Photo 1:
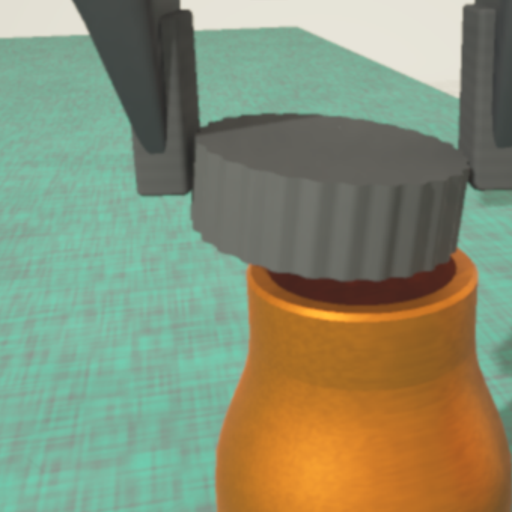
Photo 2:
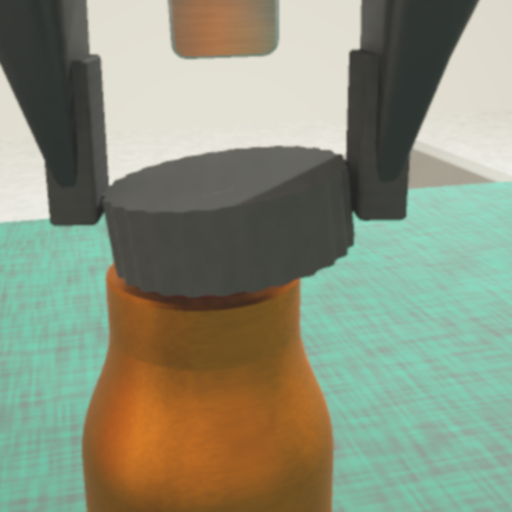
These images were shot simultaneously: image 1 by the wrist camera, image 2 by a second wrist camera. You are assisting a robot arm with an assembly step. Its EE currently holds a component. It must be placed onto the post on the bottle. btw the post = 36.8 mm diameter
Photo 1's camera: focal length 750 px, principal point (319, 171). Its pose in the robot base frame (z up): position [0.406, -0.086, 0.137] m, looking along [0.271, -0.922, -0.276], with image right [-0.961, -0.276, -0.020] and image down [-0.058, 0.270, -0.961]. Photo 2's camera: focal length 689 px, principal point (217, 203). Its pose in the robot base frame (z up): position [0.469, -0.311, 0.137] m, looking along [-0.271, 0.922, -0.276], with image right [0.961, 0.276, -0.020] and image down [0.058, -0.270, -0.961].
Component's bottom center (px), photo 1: (324, 224)
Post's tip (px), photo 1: (361, 263)
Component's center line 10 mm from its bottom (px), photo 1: (330, 165)
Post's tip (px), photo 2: (203, 266)
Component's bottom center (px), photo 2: (233, 247)
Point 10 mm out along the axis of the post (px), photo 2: (201, 215)
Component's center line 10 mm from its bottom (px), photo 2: (226, 194)
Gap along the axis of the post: 5.3 mm
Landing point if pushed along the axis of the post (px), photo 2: (234, 274)
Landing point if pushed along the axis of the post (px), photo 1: (324, 254)

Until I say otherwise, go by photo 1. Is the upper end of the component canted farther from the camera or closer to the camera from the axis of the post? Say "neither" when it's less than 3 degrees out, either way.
neither

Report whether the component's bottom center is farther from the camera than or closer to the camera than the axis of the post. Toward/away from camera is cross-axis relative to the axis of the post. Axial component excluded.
Farther

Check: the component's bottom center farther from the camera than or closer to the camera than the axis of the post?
Farther

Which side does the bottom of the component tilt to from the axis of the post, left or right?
Left

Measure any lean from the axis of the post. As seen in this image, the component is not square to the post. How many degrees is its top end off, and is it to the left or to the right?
7 degrees, to the right

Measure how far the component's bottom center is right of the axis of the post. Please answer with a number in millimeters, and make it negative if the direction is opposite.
-5.9

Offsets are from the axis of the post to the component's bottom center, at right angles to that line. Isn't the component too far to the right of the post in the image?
No

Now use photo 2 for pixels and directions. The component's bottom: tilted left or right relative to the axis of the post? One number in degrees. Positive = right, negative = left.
7

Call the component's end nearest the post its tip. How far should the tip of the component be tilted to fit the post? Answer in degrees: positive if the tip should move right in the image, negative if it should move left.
-7°
